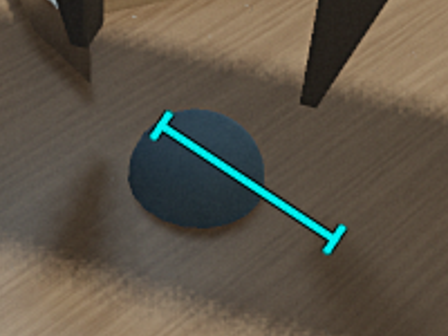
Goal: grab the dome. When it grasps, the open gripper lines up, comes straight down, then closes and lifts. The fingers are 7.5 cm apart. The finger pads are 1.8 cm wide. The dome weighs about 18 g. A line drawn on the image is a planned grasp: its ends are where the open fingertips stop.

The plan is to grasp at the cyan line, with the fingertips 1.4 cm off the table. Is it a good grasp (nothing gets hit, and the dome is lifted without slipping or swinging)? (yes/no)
no
